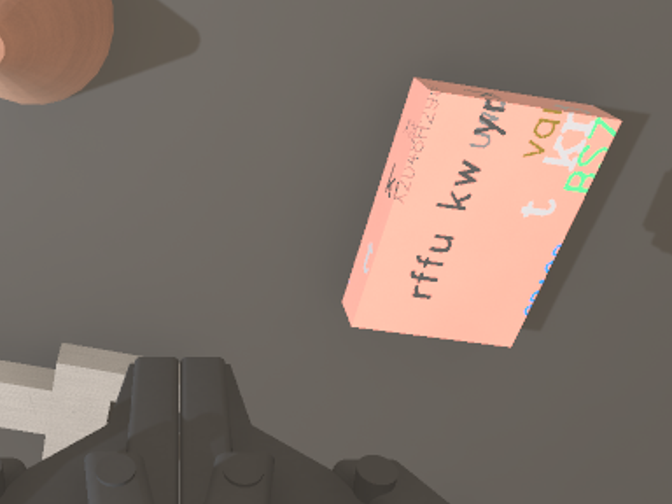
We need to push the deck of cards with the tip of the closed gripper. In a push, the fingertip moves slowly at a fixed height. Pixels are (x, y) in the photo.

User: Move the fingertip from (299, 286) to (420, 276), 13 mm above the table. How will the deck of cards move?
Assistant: It slides, and turns counterclockwise by about 25° (seen from above).
